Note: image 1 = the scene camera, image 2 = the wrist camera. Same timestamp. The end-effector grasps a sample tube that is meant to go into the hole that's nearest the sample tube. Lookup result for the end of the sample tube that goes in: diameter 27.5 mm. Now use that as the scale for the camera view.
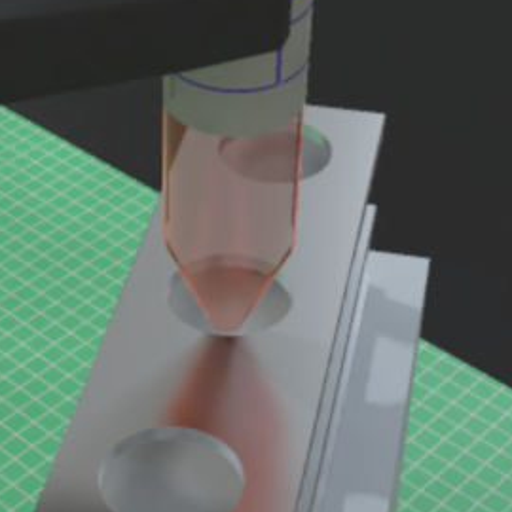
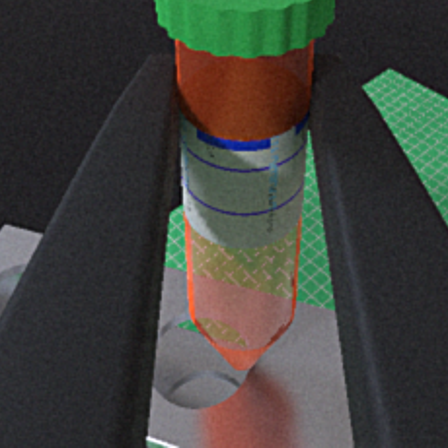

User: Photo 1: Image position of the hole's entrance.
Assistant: (229, 293)
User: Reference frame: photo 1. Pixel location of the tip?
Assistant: (226, 321)
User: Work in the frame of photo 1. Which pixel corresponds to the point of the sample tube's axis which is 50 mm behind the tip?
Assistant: (232, 138)
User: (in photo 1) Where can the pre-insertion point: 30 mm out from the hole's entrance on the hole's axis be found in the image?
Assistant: (232, 186)
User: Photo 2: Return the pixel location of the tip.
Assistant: (241, 358)
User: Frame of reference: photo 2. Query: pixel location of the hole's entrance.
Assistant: (198, 356)
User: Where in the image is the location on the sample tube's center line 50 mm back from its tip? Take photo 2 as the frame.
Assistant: (242, 232)
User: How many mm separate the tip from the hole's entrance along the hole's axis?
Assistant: 2 mm
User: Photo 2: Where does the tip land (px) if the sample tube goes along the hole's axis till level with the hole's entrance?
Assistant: (241, 363)
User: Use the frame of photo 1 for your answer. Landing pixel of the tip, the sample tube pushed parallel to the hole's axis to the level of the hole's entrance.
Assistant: (226, 328)
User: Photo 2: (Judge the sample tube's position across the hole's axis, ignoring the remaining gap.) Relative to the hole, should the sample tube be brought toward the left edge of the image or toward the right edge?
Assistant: It should be brought toward the left edge.
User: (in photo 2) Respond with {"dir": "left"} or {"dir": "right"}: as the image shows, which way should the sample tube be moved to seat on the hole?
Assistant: {"dir": "left"}
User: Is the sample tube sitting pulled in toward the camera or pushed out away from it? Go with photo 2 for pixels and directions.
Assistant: Pulled in toward the camera, 3 mm.
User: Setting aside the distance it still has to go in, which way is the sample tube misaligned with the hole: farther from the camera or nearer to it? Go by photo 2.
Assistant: Nearer
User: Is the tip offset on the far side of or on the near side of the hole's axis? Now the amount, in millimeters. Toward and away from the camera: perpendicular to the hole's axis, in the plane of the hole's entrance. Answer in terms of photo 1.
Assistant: Near side, 12 mm
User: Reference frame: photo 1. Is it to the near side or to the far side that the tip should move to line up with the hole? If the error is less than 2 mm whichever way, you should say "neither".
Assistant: Far side
